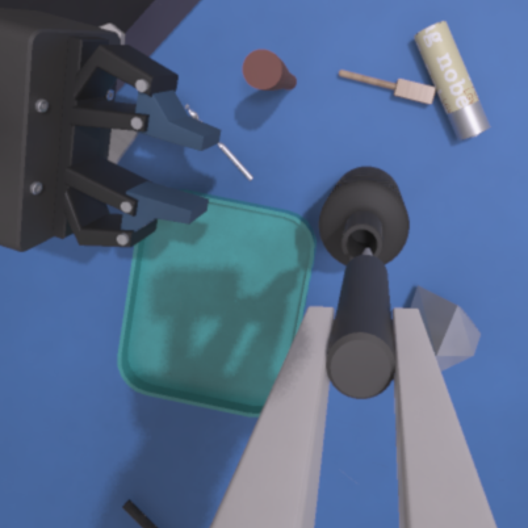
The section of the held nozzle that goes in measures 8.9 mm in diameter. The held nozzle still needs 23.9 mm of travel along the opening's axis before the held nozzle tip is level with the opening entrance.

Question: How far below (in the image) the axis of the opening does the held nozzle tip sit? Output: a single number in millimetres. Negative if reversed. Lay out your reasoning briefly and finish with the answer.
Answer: Tip at (367, 250), opening at (361, 244)
Gap along the axis ≈ 23.9 mm
Pushed straight in, it lands at (368, 235)
Its miss has a component of 9.1 px toward the top of the picture
Scale that way ≈ 2.36 px/mm
Offset = 9.1 / 2.36 = 3.9 mm
=> -3.9
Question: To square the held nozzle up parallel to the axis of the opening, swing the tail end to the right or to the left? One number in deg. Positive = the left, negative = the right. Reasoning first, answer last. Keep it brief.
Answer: Tip at (367, 250)
50 mm back along its center line: (364, 298)
If it were straight, that would be at (364, 298)
The difference has a component of 0.0 px to the left
At about 3.74 px/mm, that's 0.0 / 3.74 = 0.0 mm
Its tail end leans asin(0.0 / 50) = 0° that way
=> 0
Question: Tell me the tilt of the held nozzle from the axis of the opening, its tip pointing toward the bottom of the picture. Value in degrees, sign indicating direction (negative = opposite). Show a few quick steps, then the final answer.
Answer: Tip at (367, 250)
50 mm back along its center line: (364, 298)
If it were straight, that would be at (364, 298)
The difference has a component of 0.0 px toward the top of the picture
At about 3.63 px/mm, that's 0.0 / 3.63 = 0.0 mm
Its tail end leans asin(0.0 / 50) = 0° that way
=> 0
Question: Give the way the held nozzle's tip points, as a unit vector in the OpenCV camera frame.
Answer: [0.04, -0.09, 0.99]
